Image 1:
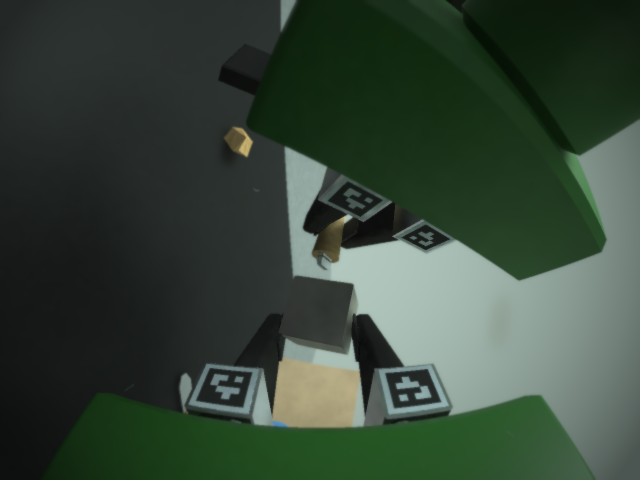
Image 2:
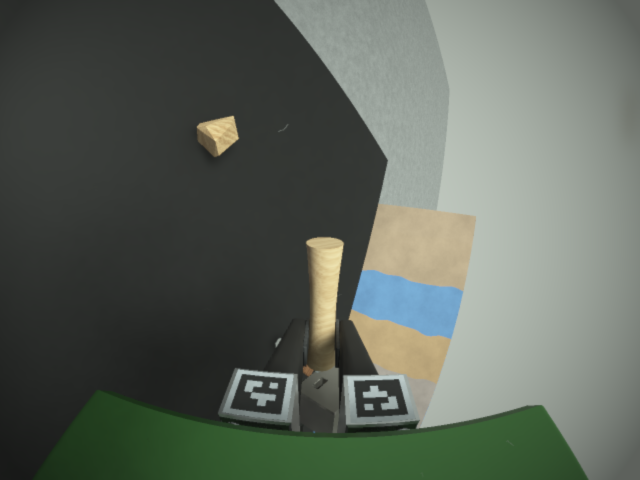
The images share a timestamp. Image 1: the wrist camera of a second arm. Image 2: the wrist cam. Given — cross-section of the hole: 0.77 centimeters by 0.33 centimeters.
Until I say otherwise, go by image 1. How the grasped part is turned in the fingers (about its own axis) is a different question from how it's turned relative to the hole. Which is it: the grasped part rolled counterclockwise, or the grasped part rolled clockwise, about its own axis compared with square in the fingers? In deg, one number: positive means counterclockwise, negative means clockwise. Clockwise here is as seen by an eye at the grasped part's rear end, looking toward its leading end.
30.0
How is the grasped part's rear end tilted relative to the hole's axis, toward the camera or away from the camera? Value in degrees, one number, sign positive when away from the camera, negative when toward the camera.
-0.2
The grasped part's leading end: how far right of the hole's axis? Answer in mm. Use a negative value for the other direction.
0
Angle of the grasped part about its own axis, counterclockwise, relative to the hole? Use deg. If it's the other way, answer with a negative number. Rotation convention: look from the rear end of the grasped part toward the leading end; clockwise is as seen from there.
-22.3
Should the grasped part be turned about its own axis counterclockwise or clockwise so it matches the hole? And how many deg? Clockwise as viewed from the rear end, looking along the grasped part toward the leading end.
counterclockwise, 22.3 deg
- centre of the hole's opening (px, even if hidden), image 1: (317, 286)
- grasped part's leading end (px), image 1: (322, 267)
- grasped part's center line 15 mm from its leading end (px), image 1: (329, 238)
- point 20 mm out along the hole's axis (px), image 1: (327, 246)
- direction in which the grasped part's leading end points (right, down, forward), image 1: [-0.22, 0.86, -0.45]
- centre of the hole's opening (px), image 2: (320, 383)
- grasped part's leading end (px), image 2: (320, 369)
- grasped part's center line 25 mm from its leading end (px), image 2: (322, 326)
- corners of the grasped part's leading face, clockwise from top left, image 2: (314, 370), (324, 366), (327, 369), (316, 373)
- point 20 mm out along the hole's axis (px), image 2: (321, 352)
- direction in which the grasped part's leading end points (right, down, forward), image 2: [-0.02, 0.95, 0.31]
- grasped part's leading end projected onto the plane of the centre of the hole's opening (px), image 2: (320, 383)
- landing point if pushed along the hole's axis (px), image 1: (317, 286)
